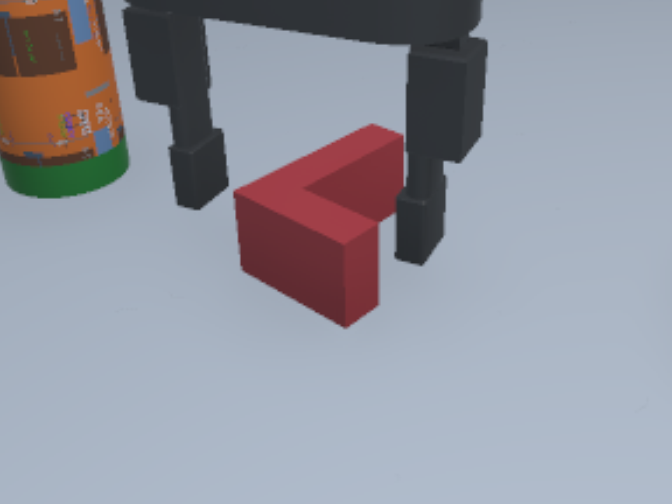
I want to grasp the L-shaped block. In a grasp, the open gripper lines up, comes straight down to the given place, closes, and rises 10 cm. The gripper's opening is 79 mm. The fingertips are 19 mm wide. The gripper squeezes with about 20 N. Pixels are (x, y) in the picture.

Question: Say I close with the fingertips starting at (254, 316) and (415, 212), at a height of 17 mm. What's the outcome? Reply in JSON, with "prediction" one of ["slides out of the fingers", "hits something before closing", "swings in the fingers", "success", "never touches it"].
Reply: {"prediction": "success"}
